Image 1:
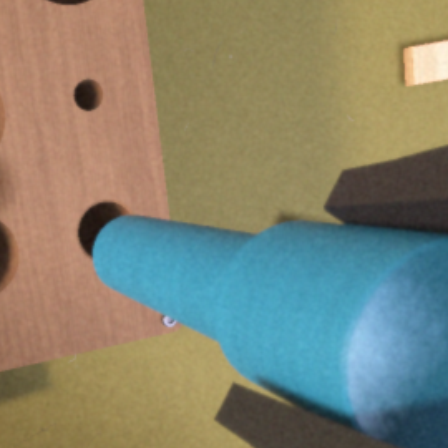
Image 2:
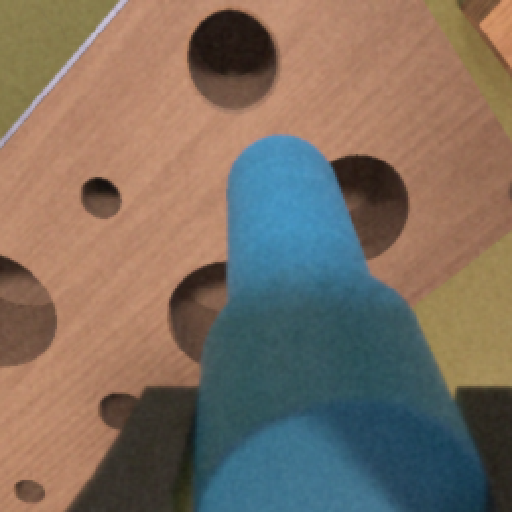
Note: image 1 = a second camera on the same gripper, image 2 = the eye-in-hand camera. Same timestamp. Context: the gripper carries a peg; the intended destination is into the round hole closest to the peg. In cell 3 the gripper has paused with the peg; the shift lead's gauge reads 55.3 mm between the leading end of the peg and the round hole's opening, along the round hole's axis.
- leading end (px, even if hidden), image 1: (127, 253)
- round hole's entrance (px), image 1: (107, 231)
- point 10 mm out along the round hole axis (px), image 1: (117, 234)
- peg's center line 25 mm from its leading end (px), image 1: (170, 266)
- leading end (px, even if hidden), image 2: (281, 189)
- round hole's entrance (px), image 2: (232, 62)
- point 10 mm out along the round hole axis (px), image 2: (232, 70)
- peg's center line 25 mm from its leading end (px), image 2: (290, 238)
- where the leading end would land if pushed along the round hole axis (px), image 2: (268, 118)
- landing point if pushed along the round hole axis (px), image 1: (67, 233)
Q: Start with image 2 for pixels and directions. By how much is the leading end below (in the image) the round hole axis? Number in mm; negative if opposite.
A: +13
